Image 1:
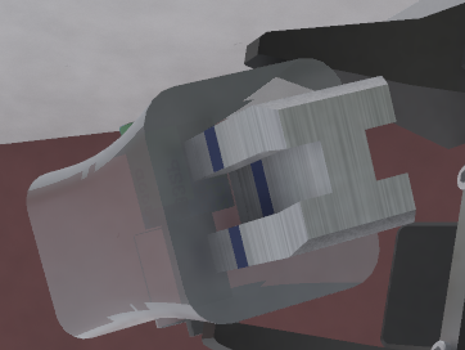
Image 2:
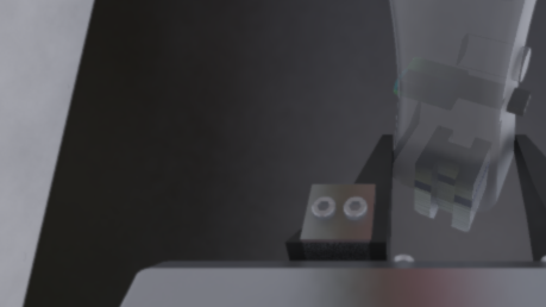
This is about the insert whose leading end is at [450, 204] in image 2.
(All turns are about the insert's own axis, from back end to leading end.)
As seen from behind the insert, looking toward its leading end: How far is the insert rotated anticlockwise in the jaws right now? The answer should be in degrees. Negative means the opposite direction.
-25
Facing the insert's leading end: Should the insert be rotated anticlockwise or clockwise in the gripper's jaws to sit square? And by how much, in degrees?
clockwise, 25°
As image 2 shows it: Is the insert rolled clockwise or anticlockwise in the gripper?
clockwise
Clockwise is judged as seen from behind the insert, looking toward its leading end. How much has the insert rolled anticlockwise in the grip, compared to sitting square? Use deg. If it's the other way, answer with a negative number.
-25
